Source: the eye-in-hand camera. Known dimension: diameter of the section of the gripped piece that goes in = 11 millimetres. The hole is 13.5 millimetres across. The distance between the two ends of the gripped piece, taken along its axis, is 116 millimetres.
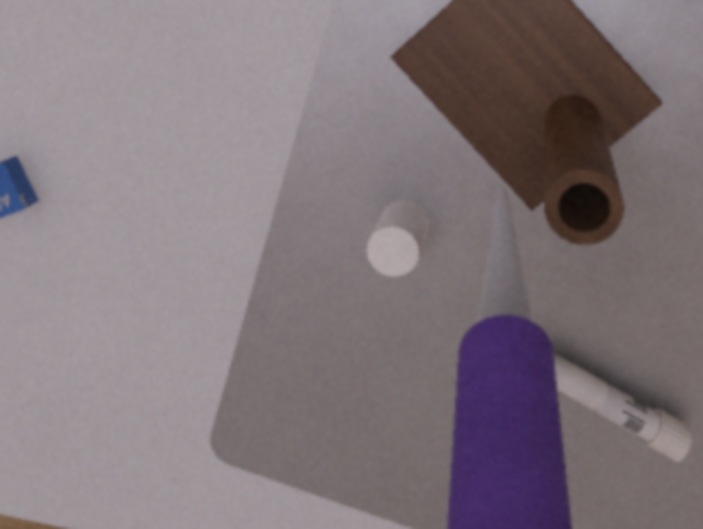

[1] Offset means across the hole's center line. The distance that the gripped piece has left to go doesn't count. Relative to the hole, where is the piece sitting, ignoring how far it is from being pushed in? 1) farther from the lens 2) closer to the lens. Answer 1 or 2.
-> 2
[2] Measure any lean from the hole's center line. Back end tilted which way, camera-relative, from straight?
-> Away from the camera.
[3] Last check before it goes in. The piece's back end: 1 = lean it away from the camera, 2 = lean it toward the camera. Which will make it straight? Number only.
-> 2
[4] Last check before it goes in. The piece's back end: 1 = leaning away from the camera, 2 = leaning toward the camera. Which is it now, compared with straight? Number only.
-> 1
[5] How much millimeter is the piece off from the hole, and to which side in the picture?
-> 20.0 mm to the left
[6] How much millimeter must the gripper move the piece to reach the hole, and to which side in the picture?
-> 20.0 mm to the right
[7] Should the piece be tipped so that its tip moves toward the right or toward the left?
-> Its tip should move toward the right.
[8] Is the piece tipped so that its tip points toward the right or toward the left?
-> Its tip points toward the left.
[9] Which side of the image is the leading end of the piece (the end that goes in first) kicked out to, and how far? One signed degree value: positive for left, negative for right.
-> 4°
